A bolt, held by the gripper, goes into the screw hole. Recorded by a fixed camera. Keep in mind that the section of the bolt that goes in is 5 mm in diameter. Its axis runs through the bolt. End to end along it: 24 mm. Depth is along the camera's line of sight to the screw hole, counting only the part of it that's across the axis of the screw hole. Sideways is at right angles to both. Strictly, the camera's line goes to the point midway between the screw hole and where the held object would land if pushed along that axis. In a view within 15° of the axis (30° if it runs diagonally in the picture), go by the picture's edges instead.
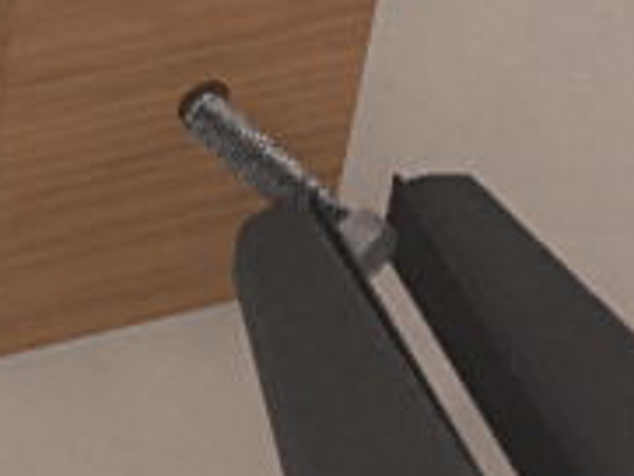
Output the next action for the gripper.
Tilt the bolt's tail end 14° left and 13° to the near side, pivoting on its tip. Shift the bolt 0.7 mm right. Then push it straight in.
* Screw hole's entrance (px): (203,102)
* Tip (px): (200,111)
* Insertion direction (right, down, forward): [-0.34, -0.60, 0.72]
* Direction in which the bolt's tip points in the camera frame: [-0.61, -0.56, 0.56]
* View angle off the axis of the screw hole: 51°

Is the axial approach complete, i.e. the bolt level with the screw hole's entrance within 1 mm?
Yes
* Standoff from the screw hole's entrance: 0.9 mm
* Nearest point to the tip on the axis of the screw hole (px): (207,108)
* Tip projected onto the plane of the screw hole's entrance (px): (197,105)
